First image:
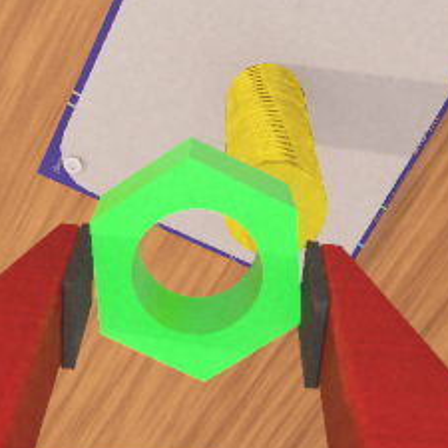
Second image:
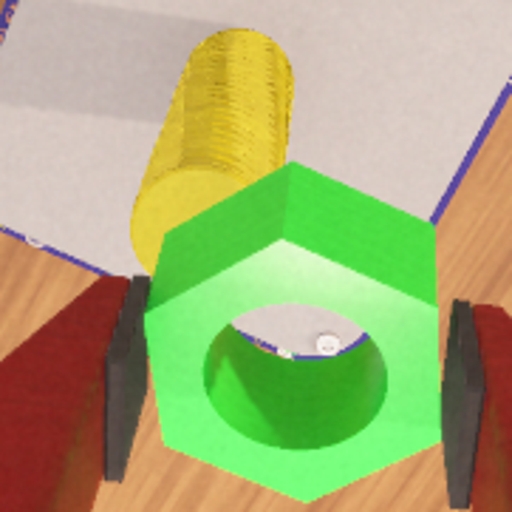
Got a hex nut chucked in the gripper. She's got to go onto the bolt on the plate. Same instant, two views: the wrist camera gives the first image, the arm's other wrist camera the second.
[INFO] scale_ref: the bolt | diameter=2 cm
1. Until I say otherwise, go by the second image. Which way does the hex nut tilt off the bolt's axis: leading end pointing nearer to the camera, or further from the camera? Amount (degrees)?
Nearer, 9 deg
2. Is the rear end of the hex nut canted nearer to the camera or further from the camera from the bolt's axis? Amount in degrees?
Further, 9 deg
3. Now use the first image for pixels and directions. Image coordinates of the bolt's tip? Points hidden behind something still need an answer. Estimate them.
[275, 212]
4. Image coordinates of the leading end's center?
[197, 240]
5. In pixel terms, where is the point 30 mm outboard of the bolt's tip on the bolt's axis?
[282, 290]
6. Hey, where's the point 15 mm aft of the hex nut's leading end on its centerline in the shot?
[197, 269]
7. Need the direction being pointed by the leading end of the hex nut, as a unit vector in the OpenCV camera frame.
[0.02, -0.25, 0.97]
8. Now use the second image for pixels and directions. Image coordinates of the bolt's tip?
[201, 234]
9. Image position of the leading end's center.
[304, 292]
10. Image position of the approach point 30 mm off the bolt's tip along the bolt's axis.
[174, 341]
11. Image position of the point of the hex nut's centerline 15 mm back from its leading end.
[296, 368]
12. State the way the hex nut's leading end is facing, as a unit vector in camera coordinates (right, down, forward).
[0.07, -0.54, 0.84]
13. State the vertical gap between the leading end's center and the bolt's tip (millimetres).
14.7 mm
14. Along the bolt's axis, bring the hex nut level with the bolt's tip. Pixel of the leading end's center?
[307, 243]
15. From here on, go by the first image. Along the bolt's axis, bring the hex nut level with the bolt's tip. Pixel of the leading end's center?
[200, 206]
